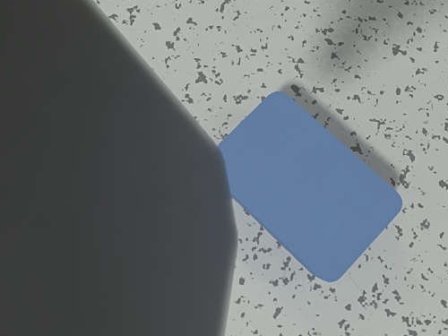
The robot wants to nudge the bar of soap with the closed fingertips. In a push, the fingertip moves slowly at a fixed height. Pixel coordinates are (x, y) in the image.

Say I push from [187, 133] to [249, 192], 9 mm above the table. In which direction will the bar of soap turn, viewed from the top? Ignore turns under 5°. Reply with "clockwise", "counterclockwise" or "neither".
counterclockwise
